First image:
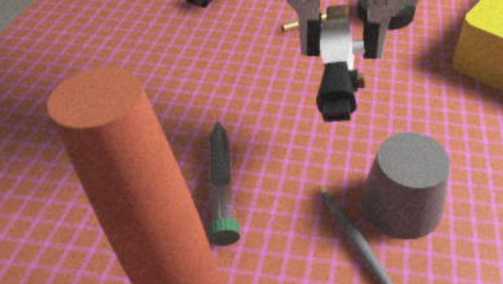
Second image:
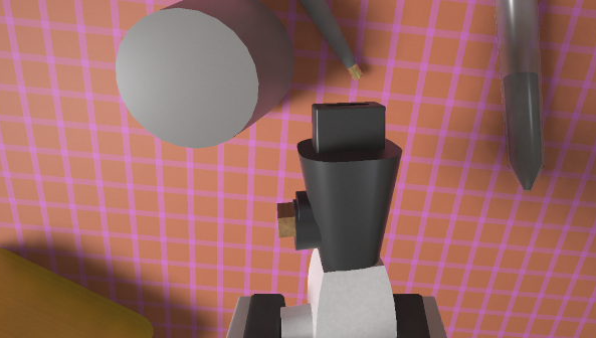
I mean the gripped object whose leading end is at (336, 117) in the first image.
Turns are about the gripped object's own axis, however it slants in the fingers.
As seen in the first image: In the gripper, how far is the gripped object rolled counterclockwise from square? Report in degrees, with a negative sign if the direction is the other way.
10.6
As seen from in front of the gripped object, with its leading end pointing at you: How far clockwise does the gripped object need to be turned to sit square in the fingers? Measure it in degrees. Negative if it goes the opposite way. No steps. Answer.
10.6
